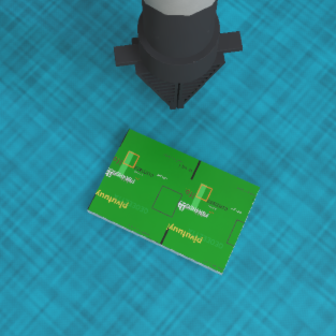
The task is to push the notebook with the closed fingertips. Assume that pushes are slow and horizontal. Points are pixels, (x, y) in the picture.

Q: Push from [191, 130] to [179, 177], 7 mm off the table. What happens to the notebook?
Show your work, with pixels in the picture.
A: In the picture, it goes mostly down.
The center of mass is at [174, 199].
The push's line passes through the center of mass.
Pushing down, through the center of mass, slides it with almost no turn.
Answer: It slides along with almost no turn.
